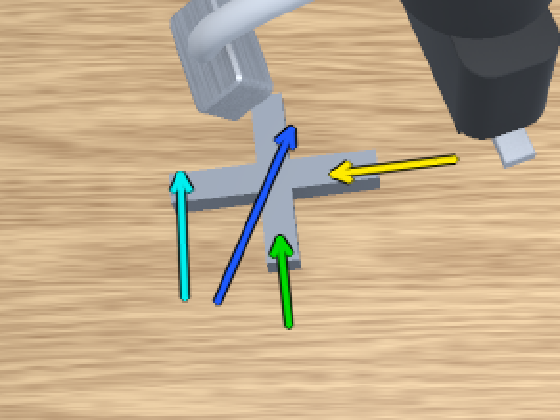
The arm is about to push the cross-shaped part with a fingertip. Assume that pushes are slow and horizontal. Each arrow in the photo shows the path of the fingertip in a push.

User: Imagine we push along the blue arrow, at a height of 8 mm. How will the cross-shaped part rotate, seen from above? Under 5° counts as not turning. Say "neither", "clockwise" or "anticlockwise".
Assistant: clockwise
